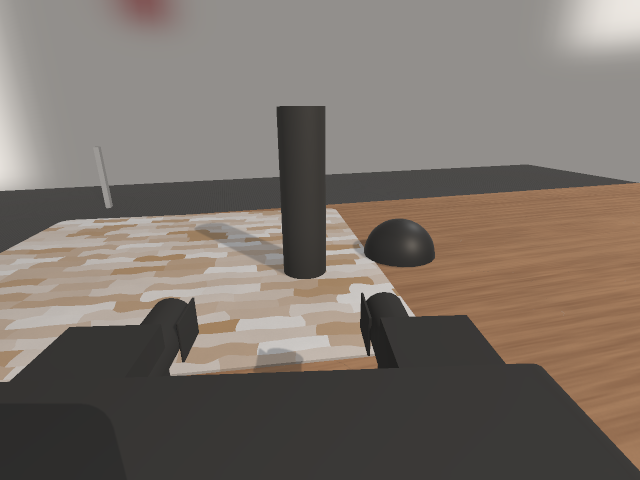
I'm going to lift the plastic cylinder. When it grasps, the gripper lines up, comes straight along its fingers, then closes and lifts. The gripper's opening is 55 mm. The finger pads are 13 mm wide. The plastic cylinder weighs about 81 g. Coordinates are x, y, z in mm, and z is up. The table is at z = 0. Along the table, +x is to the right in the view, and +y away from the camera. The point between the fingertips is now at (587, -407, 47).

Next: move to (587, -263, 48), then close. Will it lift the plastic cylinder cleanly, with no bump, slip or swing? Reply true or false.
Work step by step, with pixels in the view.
Open fingertips: (262, 207) and (339, 205)
Their height above the table: 48 mm
Way in: clear.
The fingers overlap it by 19 mm from their tips.
Width at the pads: 31 mm
Once gripped, the pads press on it head-on.
Weight: about 81 g
Center of mass: (303, 194)
The pads can hold that.
Answer: true
